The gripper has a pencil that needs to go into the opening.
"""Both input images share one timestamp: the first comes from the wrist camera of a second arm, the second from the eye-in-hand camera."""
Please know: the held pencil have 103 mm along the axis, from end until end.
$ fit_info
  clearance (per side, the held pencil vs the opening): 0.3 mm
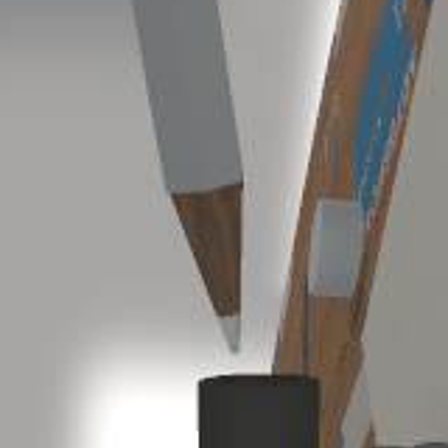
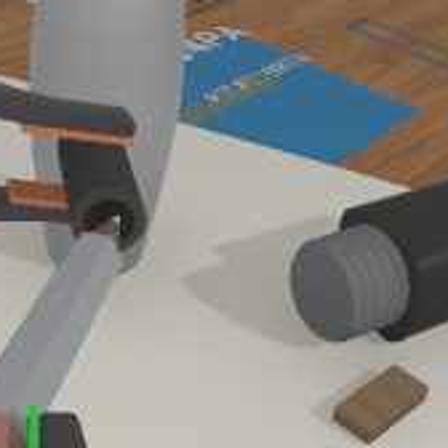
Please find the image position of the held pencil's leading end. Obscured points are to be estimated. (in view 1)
(235, 352)
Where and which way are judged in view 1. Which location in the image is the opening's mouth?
(258, 379)
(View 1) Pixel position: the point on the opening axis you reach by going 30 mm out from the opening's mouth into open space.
(258, 153)
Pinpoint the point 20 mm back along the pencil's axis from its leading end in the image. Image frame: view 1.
(210, 209)
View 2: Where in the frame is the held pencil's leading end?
(117, 218)
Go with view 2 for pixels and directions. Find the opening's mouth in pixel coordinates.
(108, 222)
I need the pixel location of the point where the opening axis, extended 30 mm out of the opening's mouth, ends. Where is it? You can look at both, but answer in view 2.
(127, 299)
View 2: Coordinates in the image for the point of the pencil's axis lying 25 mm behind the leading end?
(93, 259)
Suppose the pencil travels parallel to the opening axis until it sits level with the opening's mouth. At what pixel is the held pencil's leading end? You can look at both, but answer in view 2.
(115, 210)
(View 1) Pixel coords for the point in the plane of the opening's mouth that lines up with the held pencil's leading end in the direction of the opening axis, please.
(236, 378)
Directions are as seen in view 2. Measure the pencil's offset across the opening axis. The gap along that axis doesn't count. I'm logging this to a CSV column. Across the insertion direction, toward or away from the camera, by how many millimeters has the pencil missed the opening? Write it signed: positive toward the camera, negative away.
2.5
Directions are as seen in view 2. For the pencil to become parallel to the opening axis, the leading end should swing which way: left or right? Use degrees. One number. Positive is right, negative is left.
-15
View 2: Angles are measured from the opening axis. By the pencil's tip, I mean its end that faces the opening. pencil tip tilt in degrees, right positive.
15
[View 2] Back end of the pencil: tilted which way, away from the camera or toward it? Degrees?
Toward the camera, 14°
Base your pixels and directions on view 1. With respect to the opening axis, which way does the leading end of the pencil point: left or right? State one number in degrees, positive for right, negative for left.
9
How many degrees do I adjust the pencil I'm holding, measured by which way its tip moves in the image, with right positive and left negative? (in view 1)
-9°
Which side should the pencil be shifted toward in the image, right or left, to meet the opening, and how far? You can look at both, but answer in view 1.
Right, 3.0 mm
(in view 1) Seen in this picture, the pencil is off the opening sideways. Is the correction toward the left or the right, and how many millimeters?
Toward the right, 3.0 mm
